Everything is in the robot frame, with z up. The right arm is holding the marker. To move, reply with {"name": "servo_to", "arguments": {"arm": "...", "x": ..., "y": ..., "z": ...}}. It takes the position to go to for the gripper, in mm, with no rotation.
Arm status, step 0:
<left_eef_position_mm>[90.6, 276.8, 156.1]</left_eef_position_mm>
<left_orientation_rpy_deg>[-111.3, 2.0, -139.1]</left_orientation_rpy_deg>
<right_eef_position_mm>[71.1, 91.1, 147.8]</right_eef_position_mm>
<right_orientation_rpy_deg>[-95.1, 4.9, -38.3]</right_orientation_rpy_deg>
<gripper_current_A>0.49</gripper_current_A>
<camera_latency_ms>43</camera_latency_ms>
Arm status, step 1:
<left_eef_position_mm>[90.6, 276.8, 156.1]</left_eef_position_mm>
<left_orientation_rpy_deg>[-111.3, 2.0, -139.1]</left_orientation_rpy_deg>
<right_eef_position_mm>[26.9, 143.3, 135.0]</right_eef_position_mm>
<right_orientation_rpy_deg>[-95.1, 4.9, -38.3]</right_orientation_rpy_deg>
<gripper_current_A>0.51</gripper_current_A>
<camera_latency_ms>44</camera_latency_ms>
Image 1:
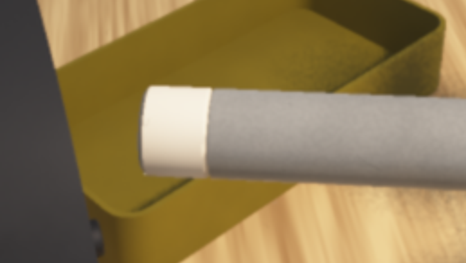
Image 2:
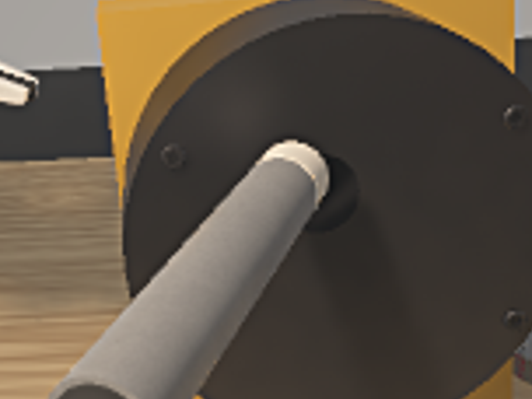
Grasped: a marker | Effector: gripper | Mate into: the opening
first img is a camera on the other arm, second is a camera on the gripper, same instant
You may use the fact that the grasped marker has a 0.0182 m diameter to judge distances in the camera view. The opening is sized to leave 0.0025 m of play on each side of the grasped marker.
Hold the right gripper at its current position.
{"name": "servo_to", "arguments": {"arm": "right", "x": 26.9, "y": 143.3, "z": 135.0}}
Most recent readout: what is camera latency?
44 ms
